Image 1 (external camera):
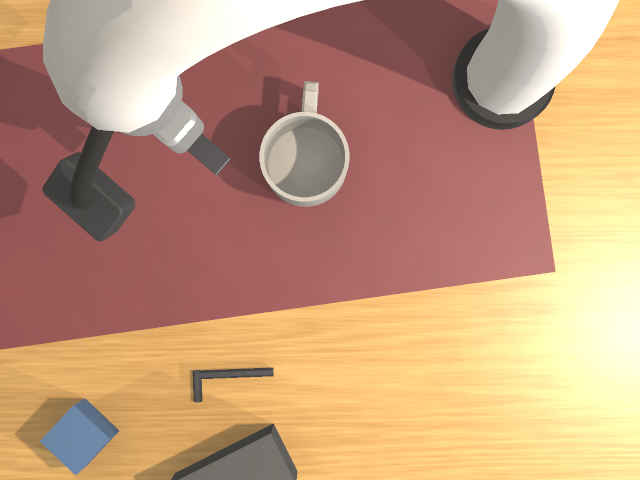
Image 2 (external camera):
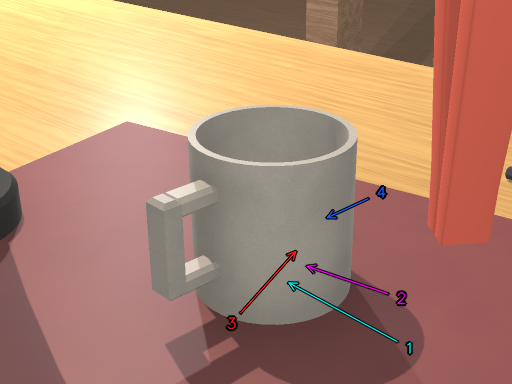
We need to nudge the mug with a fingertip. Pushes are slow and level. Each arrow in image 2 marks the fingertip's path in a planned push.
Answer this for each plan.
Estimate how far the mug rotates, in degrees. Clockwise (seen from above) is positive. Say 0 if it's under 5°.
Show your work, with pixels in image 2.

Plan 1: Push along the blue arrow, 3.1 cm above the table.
Center of mass: [262, 225]
Path: [368, 198] to [327, 217]
Looking along the push, its line passes 1.4 cm left of the center of mass.
Pushing on the left turns it clockwise.
Answer: 12
